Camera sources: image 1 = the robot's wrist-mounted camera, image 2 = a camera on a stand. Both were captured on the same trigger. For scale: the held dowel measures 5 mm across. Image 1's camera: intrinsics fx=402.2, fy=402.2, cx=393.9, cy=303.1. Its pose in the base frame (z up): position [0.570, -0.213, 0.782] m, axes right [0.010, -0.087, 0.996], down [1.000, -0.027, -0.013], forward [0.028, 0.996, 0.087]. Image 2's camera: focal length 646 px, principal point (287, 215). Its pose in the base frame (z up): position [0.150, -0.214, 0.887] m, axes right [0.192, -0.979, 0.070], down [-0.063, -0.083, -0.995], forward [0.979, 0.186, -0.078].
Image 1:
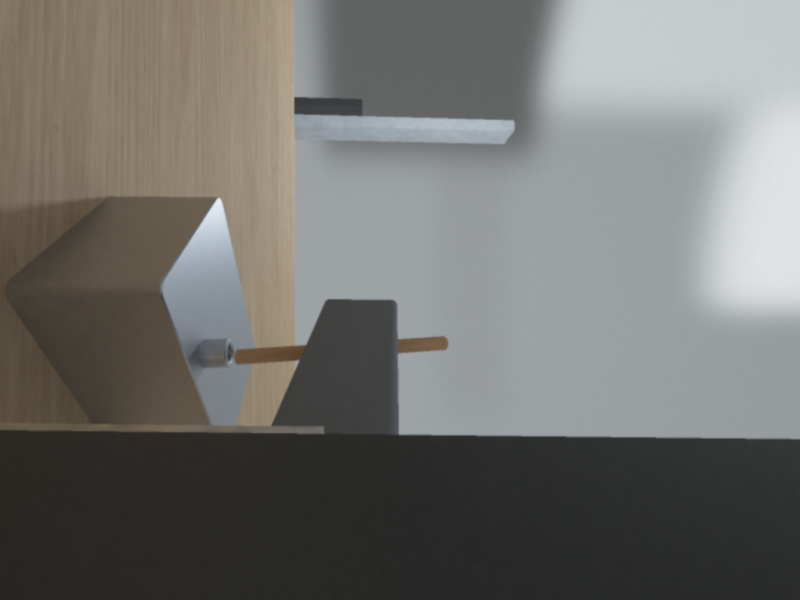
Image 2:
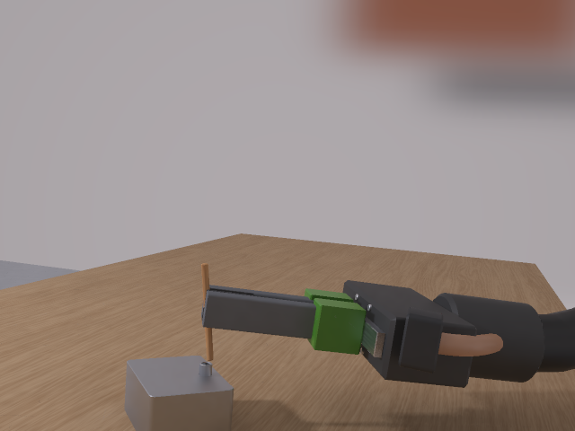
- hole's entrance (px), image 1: (230, 352)
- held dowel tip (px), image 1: (235, 357)
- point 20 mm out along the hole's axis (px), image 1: (293, 351)
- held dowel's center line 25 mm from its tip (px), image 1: (314, 351)
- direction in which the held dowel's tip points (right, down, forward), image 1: [-0.98, 0.05, -0.20]
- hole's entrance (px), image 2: (205, 363)
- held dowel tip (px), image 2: (210, 360)
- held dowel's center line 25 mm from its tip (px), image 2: (208, 326)
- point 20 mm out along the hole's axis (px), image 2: (207, 336)
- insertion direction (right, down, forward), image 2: [-0.07, 0.99, 0.08]
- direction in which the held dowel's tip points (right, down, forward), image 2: [0.04, 1.00, 0.09]
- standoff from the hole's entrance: 2.3 mm
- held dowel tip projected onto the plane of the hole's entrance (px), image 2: (209, 363)
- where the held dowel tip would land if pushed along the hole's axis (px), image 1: (227, 357)

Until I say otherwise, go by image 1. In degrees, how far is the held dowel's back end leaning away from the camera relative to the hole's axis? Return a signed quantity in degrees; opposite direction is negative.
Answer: 6

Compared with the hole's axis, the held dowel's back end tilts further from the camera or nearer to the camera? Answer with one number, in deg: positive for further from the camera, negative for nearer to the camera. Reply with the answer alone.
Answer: 6

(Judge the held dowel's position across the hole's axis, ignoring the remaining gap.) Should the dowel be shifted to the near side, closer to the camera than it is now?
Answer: No

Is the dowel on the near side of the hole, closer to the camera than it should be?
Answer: Yes

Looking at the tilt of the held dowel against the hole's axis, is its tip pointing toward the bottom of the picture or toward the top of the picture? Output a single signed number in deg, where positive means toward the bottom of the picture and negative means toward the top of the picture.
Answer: 3

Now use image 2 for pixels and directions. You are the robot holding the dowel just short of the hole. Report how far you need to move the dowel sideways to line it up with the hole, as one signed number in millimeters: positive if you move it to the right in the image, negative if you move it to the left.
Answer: -2.9 mm

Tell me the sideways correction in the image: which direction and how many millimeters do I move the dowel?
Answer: Left, 2.9 mm
